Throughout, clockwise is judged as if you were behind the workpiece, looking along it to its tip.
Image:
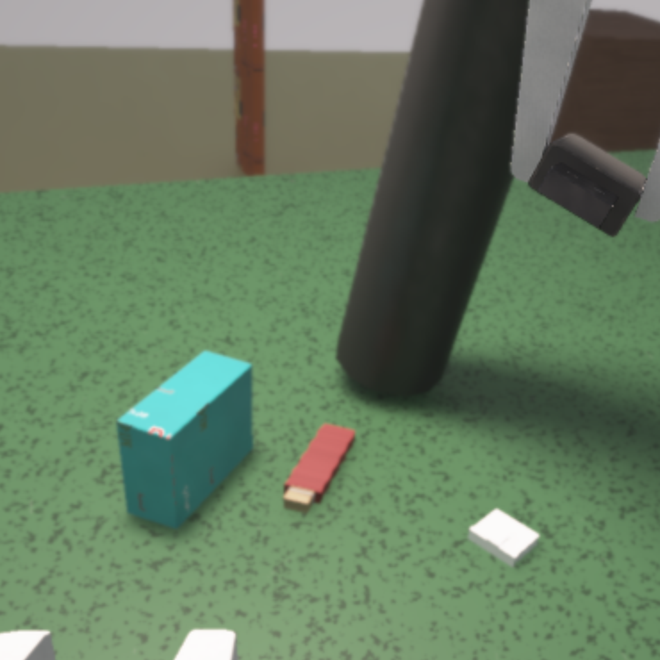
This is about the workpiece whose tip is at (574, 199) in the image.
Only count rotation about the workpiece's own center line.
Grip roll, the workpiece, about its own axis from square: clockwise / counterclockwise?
counterclockwise

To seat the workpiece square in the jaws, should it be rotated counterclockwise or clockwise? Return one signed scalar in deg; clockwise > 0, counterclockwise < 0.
13
